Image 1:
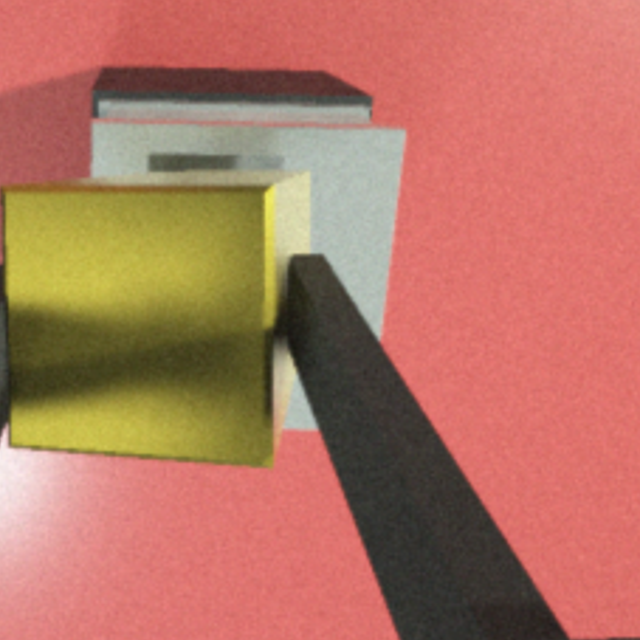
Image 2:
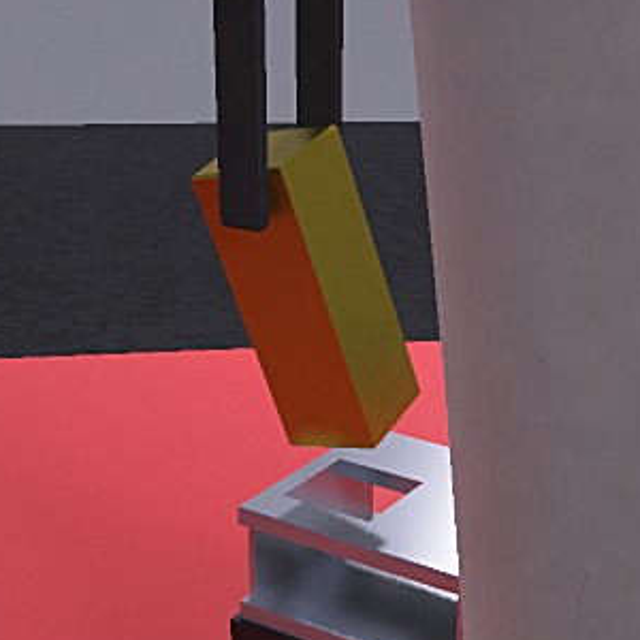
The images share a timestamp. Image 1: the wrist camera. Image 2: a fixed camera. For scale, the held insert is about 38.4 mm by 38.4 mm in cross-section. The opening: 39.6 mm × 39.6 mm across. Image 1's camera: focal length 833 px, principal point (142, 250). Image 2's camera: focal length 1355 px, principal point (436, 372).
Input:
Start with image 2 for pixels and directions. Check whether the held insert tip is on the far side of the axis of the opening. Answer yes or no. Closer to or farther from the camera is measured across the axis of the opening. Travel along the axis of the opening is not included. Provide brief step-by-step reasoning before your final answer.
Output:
Image 2: tip at (357, 421), opening at (354, 488)
Image 1: tip at (236, 243), opening at (213, 220)
Let g be the gap along the axis, d the offset away from image 2's camera, and s the offset to the right in image 2
s ≈ 1.0 mm
In image 2 it looks 25.9 mm out along the axis: 0.9 g + 0.45 d = 25.9
In image 1 it looks 4.4 mm across the axis (right is positive): 0.96 d + 0.27 s = 4.4
Solving: g = 26.6 mm, d = 4.3 mm
So: yes
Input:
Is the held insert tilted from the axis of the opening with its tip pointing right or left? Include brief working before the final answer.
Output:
Tip at (357, 421)
50 mm back along its center line: (317, 307)
If it were straight, that would be at (358, 297)
The difference has a component of 39.9 px left
At about 2.71 px/mm, that's 39.9 / 2.71 = 14.7 mm
Its tail end leans asin(14.7 / 50) = 17° that way, so its tip points right
So: right
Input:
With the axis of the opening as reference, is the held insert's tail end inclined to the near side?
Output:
yes
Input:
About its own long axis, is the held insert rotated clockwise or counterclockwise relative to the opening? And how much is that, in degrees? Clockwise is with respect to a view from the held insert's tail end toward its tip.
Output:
3 degrees counterclockwise
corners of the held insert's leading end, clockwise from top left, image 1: (170, 175), (306, 175), (304, 311), (170, 307)
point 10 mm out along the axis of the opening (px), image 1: (215, 229)
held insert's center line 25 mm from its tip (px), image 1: (223, 253)
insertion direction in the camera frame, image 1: [0.00, -0.31, 0.95]
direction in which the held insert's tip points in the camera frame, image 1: [0.24, -0.11, 0.97]
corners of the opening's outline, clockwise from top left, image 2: (282, 495), (340, 458), (423, 482), (369, 522)
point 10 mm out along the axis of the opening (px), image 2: (354, 465)
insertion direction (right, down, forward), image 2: [-0.03, 0.93, 0.37]
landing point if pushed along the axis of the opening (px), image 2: (356, 484)
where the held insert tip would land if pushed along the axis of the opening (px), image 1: (227, 215)
